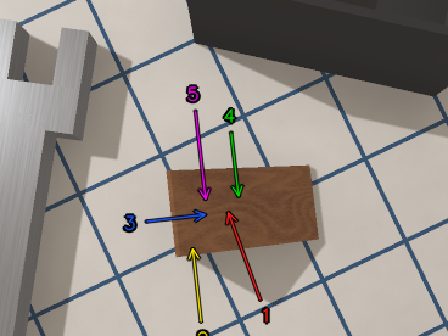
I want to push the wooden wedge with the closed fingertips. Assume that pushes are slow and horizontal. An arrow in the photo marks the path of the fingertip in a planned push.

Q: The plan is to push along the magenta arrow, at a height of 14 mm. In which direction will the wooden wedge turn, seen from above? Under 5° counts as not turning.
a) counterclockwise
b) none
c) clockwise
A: a

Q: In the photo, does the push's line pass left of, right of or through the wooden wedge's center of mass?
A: Left of it
